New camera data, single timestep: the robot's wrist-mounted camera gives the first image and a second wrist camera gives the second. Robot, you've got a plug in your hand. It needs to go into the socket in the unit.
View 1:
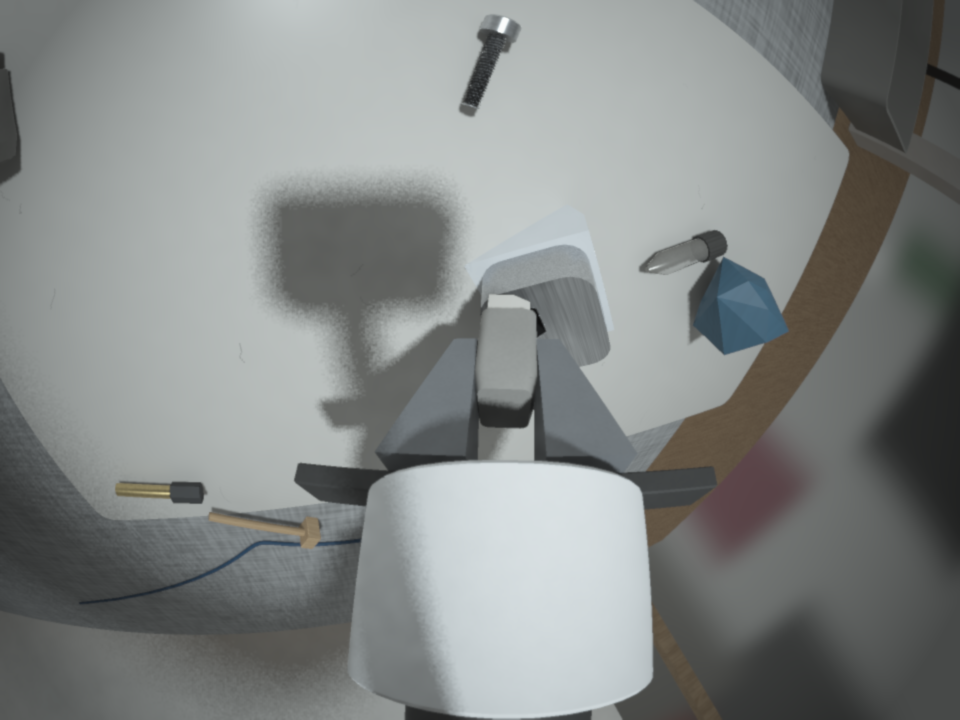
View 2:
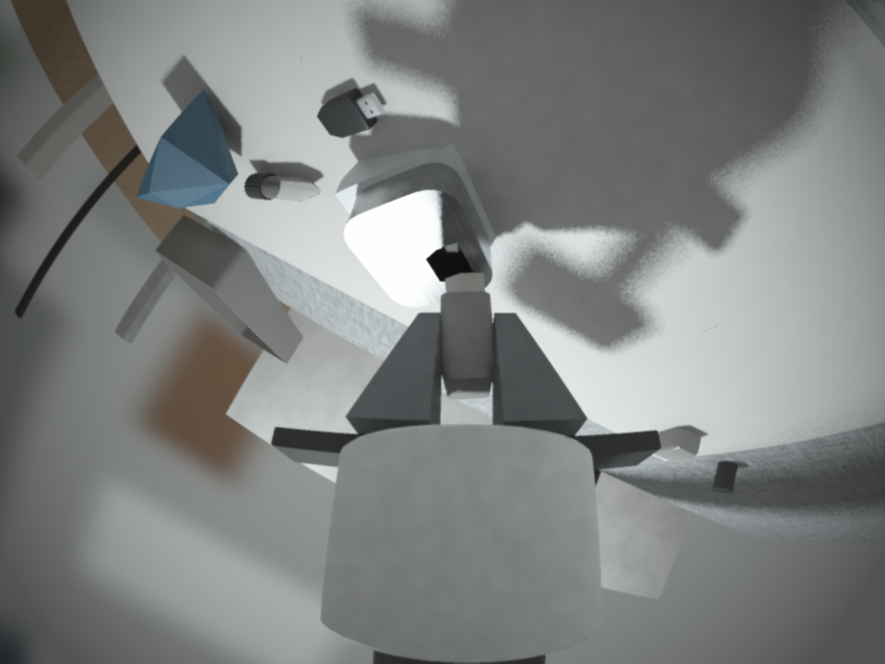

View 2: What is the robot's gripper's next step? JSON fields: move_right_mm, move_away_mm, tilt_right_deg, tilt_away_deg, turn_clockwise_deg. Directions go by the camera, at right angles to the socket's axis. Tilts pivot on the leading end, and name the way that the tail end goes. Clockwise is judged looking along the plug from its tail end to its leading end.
{"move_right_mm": -5.4, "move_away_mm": -8.1, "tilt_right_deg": -2, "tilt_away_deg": -5, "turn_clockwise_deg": -20}
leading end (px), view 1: (509,315)
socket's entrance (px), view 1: (523,324)
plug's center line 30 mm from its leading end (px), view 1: (505,383)
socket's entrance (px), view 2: (449,265)
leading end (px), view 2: (464,288)
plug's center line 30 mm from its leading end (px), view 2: (467,362)
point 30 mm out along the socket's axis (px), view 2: (447,335)
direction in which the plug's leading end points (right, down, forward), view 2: [0.00, -0.87, 0.50]
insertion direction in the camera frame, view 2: [0.03, -0.82, 0.57]
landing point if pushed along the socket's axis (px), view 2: (464,281)
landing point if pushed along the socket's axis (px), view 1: (509,308)

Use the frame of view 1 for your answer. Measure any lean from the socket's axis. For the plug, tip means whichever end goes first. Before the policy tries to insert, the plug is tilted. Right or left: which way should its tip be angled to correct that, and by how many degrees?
Left, 2 degrees

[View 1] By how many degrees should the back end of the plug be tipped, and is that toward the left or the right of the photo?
2°, toward the right.
